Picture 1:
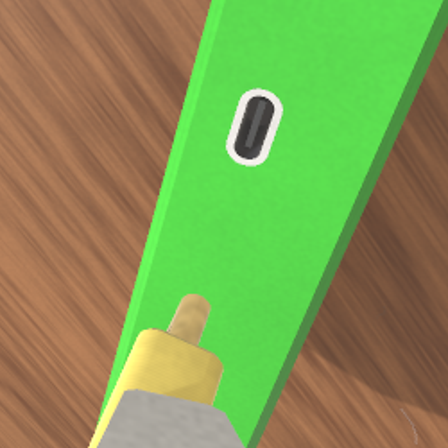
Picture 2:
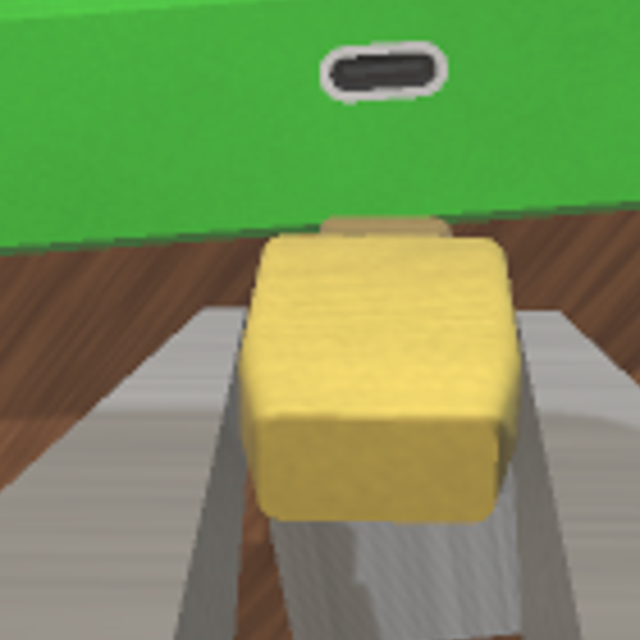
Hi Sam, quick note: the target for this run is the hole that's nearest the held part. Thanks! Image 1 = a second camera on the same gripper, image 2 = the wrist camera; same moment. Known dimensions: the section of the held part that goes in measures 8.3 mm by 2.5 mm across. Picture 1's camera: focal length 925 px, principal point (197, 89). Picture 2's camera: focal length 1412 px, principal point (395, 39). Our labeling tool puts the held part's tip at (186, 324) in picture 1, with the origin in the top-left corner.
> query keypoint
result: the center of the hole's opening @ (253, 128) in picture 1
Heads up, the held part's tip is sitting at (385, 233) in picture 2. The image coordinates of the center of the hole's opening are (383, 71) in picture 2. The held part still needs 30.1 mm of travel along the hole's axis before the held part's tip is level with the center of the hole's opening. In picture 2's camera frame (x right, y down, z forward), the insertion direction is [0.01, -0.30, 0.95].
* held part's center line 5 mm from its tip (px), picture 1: (168, 370)
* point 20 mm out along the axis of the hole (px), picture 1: (209, 248)
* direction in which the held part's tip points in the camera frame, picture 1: [0.26, -0.52, 0.81]
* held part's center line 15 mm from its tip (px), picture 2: (381, 356)
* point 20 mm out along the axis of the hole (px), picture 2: (378, 165)
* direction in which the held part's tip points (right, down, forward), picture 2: [0.01, -0.30, 0.96]
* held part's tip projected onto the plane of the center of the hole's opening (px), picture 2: (390, 75)
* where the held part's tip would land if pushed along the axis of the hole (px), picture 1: (258, 125)
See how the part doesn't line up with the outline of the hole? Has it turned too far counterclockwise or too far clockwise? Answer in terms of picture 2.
clockwise
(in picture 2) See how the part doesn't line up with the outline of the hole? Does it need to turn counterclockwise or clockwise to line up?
counterclockwise
